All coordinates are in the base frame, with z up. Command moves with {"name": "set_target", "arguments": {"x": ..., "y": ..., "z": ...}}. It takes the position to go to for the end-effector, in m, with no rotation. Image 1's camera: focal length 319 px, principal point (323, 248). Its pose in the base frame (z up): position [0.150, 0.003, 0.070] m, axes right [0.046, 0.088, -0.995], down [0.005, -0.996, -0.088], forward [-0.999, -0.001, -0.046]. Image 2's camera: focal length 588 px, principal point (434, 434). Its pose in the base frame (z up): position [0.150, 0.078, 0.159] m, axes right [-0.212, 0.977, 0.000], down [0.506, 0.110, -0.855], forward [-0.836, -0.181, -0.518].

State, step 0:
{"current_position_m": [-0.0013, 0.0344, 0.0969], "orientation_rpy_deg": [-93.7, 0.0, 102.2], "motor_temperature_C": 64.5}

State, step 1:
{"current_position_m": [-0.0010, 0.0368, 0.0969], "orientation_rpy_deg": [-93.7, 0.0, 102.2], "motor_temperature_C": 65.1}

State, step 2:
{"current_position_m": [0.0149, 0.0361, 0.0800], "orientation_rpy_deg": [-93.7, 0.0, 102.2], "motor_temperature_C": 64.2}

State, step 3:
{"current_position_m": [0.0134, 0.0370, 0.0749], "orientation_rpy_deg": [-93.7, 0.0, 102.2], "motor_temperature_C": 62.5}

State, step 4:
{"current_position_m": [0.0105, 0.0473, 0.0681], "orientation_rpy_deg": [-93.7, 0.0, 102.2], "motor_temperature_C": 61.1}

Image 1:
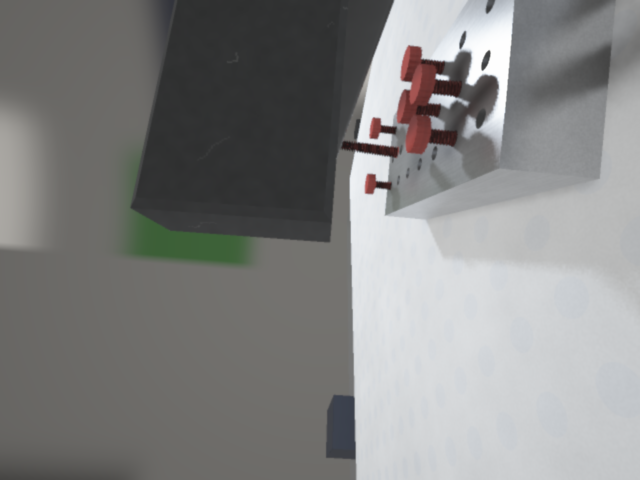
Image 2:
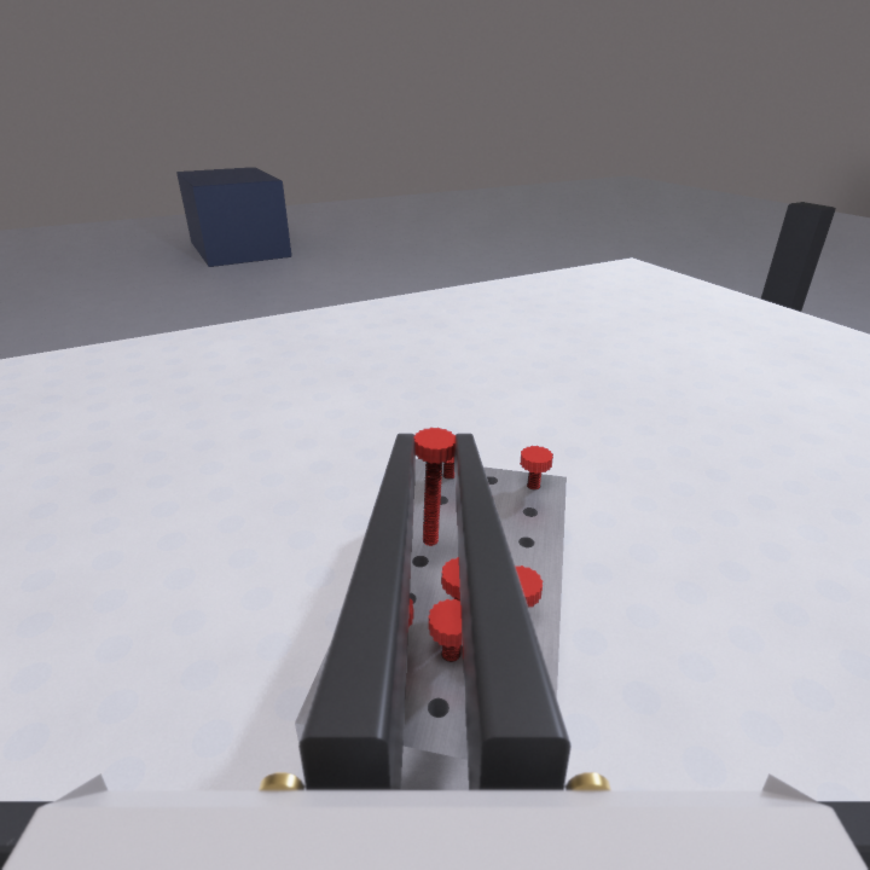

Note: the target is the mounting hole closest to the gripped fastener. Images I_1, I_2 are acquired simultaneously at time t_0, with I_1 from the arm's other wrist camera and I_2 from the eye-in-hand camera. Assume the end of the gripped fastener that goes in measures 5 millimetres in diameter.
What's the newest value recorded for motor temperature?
61.1 C
